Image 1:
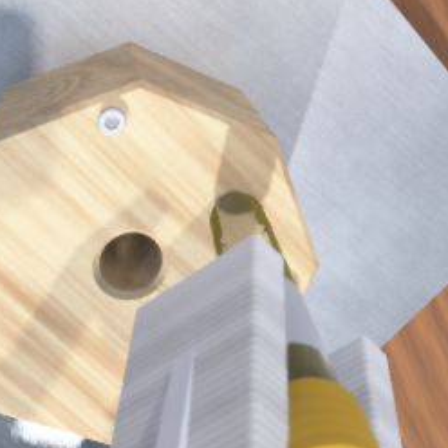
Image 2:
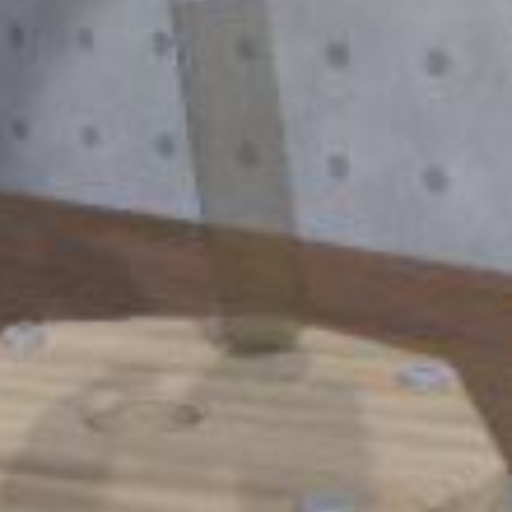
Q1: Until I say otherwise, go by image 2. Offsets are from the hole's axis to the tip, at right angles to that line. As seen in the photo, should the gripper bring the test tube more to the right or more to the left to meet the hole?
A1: It should bring it more to the left.

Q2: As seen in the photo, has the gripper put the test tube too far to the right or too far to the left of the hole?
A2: It has put it too far to the right.

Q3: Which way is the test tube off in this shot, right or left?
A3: It's off to the right.

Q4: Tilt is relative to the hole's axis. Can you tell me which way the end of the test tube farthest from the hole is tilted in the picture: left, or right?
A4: Left

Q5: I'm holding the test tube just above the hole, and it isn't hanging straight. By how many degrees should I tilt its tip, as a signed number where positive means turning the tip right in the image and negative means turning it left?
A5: -7°

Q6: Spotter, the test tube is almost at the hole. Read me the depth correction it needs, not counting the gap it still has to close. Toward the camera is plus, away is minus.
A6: +18.4 mm

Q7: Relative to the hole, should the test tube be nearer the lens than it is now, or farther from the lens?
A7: Nearer

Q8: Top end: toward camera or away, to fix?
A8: toward
